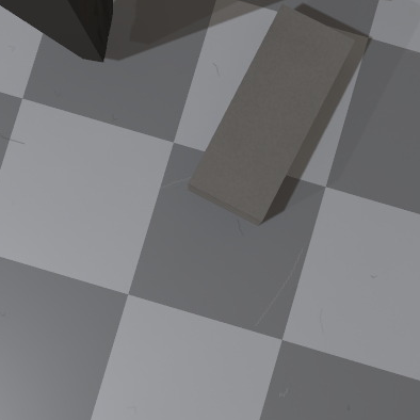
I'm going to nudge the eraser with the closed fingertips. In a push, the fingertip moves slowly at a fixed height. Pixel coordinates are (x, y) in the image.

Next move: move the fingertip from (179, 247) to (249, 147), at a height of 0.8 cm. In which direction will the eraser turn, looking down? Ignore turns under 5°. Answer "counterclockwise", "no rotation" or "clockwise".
no rotation
